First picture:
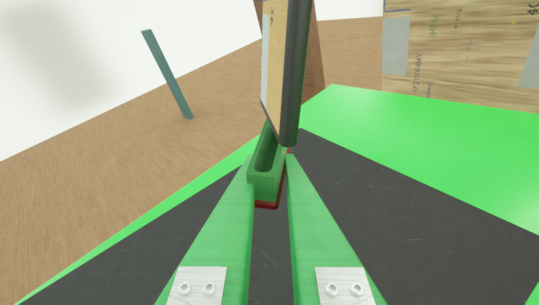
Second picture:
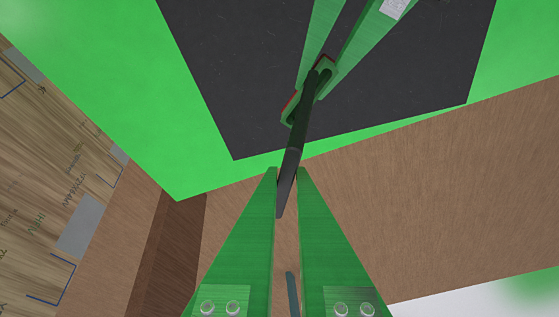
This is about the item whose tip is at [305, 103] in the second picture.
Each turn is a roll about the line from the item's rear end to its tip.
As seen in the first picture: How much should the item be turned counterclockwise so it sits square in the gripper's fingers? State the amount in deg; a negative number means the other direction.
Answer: +11.7
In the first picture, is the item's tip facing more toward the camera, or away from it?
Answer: away
